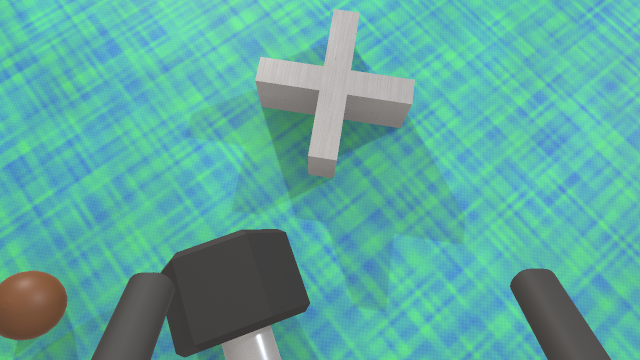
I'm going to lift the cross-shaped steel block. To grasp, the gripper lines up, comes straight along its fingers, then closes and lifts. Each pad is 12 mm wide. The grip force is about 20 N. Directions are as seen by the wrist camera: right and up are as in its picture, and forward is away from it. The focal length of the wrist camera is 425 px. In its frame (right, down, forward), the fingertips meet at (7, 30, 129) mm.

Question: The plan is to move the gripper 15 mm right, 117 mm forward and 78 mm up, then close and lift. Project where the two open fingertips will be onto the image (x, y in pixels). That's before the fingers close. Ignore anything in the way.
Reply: (270, 97) and (444, 97)

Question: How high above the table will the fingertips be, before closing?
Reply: 22 mm

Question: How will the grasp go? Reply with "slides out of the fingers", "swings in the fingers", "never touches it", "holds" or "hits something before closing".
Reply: holds

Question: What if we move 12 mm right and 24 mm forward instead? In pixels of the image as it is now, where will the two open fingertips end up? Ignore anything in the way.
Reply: (232, 265) and (513, 263)

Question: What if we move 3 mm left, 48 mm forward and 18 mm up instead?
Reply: (208, 210) and (450, 209)

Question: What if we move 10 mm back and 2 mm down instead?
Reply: (163, 299) and (524, 295)
